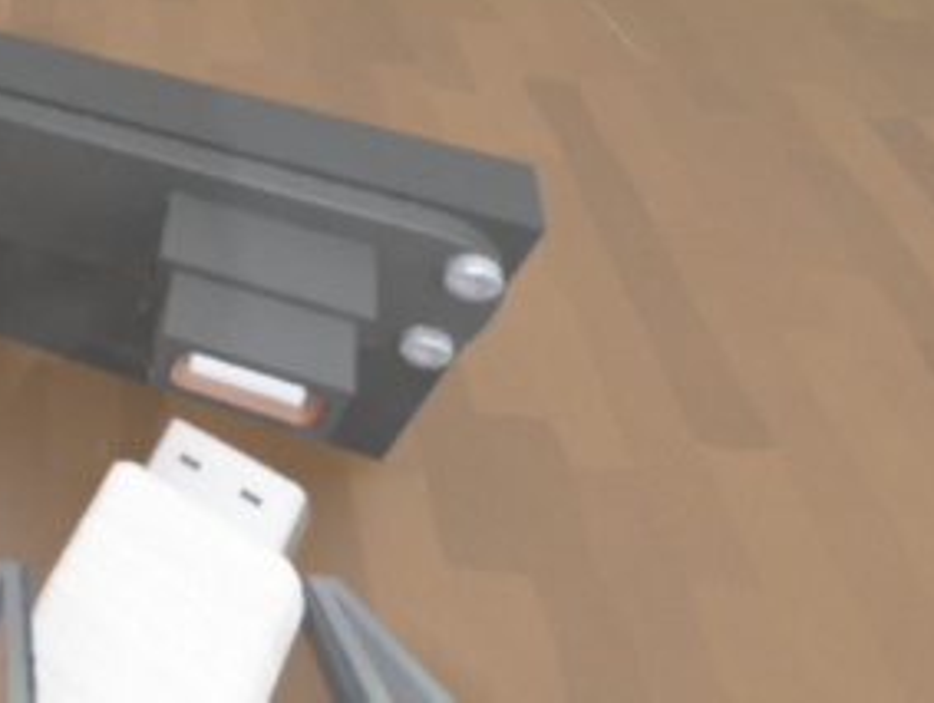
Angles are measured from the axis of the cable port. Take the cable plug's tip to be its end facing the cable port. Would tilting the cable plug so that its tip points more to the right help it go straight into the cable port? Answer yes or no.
no
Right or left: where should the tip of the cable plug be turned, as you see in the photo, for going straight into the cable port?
left
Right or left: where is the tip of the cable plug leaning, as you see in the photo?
right
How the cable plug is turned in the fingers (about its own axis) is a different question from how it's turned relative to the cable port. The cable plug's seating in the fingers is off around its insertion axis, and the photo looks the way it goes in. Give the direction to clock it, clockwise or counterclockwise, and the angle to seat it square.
clockwise, 19°
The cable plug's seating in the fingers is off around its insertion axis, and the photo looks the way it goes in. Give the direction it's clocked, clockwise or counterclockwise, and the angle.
counterclockwise, 19°
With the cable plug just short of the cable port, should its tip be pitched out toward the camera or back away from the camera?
Back away from the camera
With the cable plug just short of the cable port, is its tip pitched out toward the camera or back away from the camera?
Out toward the camera
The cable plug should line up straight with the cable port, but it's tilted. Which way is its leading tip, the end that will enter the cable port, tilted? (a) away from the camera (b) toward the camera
b
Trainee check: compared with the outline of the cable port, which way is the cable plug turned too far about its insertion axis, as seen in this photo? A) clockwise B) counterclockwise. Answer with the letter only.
B
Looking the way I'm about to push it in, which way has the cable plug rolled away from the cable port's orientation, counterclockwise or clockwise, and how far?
Counterclockwise, 18°.
